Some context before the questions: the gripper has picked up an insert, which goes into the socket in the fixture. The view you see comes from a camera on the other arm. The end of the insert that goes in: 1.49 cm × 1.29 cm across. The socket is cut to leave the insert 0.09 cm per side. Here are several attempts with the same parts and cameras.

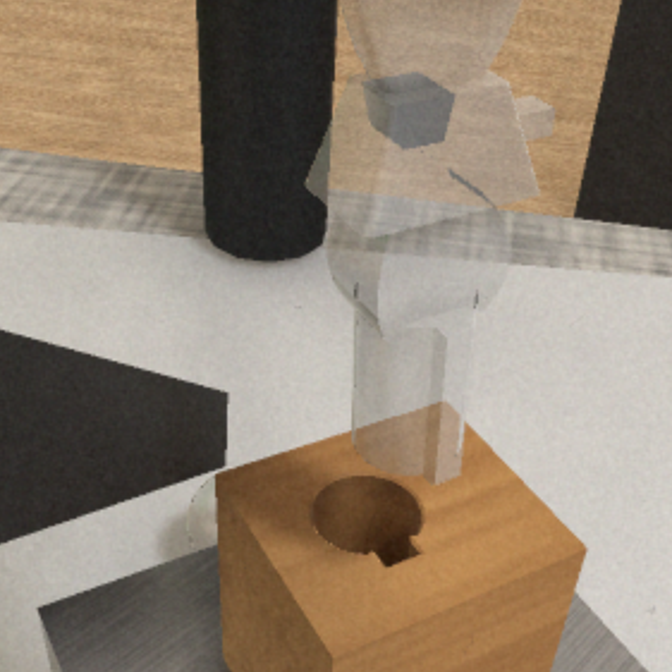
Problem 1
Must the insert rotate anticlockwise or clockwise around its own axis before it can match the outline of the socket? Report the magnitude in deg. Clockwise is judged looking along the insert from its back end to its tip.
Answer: 0.0°

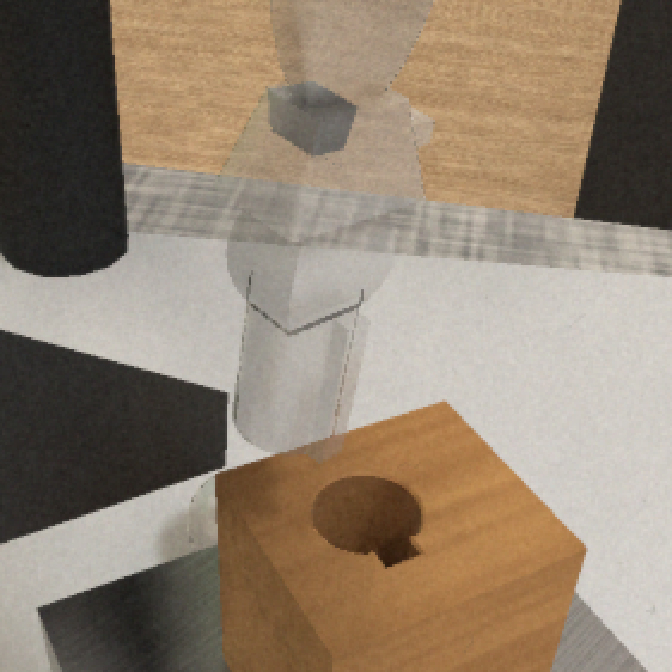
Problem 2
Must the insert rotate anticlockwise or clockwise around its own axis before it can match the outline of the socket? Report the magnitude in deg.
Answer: 15.4° clockwise

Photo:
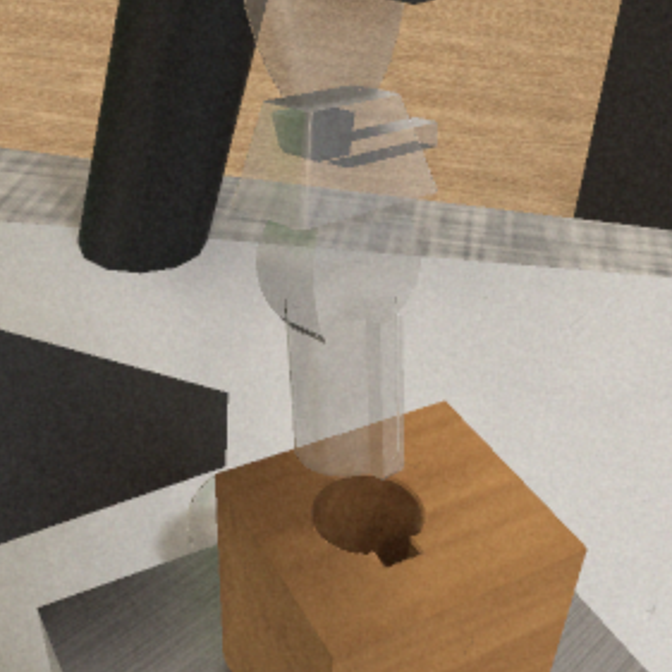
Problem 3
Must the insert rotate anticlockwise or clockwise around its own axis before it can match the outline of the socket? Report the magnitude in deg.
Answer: 11.8° clockwise

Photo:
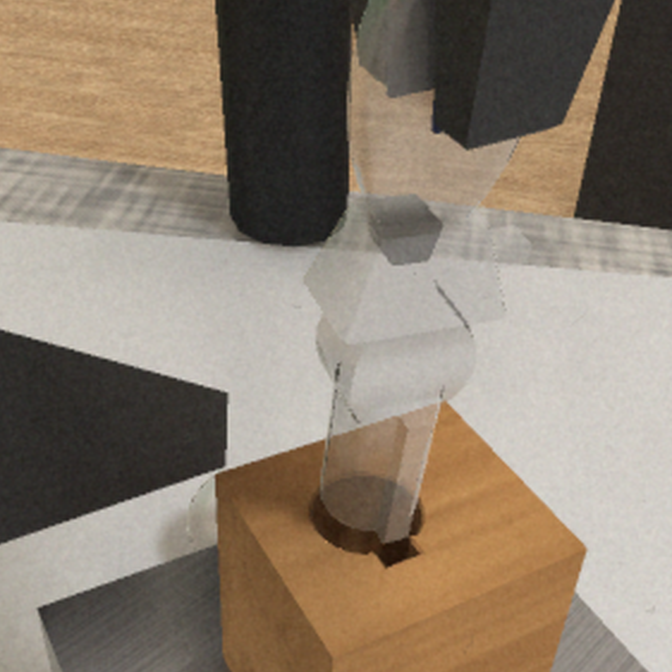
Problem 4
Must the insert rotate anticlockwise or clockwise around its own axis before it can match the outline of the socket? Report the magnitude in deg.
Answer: 5.8° anticlockwise

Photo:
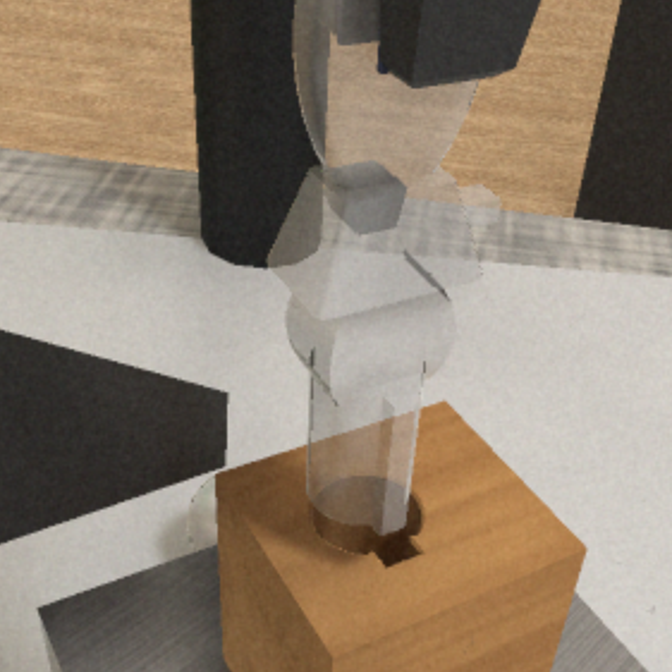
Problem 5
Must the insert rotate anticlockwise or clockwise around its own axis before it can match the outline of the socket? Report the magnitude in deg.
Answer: 0.0°

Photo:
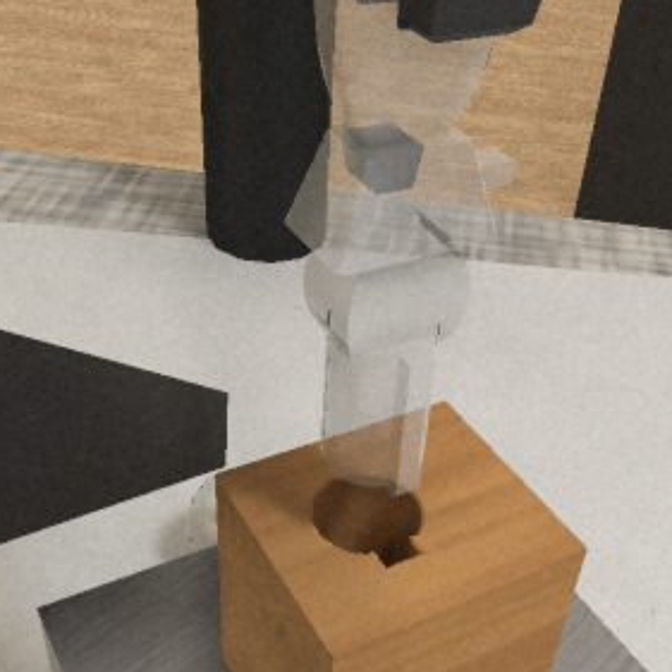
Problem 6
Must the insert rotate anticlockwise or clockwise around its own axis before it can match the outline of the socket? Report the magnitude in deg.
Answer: 0.0°

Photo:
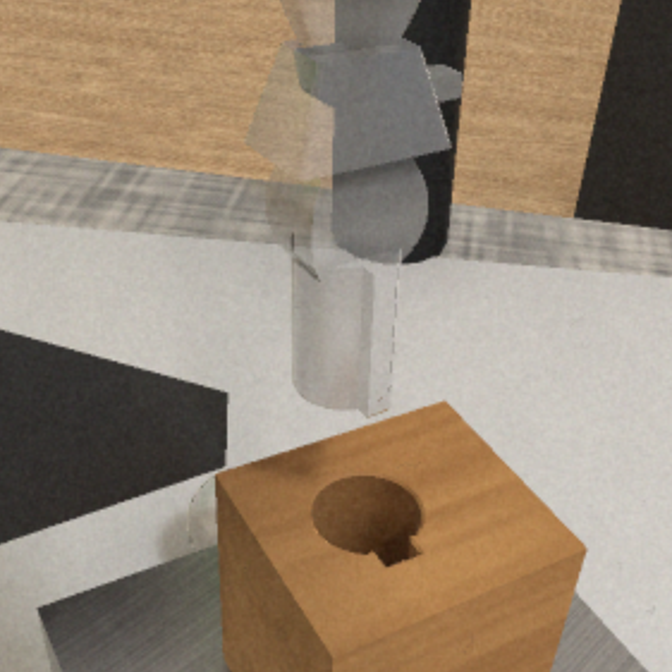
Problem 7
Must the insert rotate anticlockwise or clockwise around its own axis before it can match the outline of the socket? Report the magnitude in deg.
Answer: 3.7° clockwise

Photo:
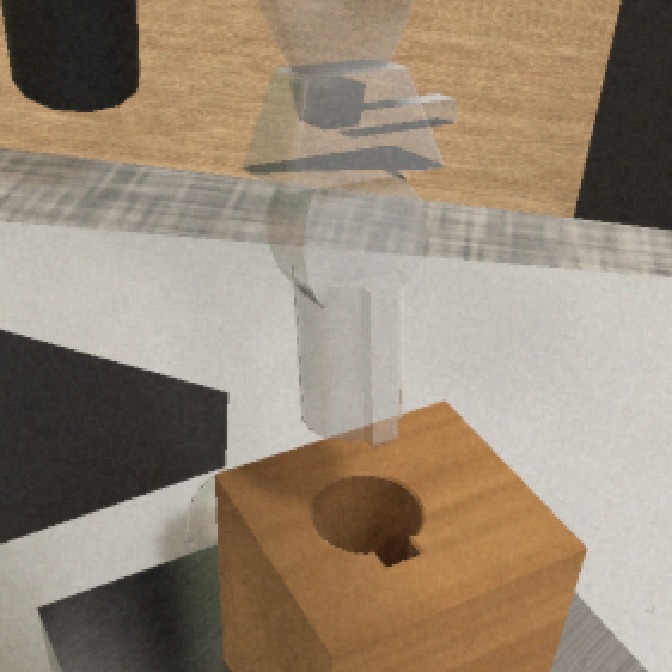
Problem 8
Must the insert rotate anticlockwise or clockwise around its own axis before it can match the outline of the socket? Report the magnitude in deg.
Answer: 1.0° anticlockwise
